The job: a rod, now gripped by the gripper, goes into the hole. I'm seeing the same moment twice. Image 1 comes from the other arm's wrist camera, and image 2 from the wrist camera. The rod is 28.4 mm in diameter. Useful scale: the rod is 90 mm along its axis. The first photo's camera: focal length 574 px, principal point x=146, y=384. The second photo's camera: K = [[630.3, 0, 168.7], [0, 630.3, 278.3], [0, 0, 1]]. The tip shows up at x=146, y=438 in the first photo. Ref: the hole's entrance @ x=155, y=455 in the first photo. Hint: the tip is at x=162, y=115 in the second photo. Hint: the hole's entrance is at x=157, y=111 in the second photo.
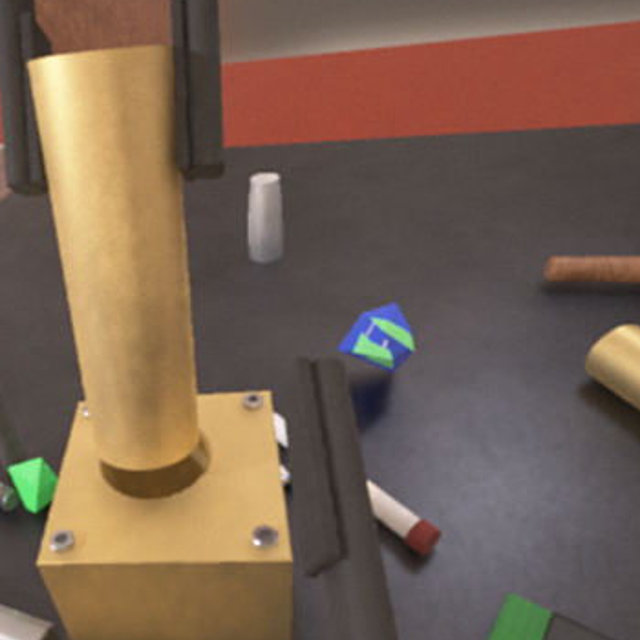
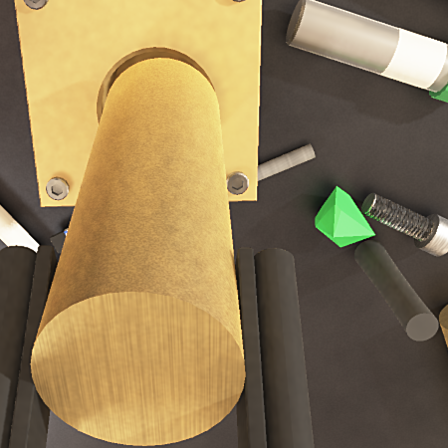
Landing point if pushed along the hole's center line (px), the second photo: x=162, y=110
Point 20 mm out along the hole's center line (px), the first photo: x=144, y=401
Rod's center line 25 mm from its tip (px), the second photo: x=157, y=160
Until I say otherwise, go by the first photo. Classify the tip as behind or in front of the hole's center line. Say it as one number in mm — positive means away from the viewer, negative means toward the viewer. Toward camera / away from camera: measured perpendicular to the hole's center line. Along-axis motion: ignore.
0
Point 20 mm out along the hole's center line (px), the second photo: x=154, y=127
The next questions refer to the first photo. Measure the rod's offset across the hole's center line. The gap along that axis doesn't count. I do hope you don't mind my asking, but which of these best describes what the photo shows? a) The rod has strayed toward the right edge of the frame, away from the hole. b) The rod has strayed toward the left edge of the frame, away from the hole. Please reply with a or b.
b
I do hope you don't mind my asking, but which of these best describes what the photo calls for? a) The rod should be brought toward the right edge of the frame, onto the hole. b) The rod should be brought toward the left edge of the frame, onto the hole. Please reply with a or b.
a
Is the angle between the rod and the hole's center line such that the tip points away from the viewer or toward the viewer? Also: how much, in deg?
11 deg toward
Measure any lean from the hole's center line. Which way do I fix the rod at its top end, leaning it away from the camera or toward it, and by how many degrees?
Toward the camera, 11°
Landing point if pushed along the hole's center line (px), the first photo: x=150, y=455
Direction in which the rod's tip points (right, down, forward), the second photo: [0.03, -0.59, 0.81]
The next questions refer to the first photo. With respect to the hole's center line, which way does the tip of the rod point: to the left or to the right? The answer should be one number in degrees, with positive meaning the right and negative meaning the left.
-4
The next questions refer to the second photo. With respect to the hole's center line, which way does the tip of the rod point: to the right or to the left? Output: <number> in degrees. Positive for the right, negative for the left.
+1
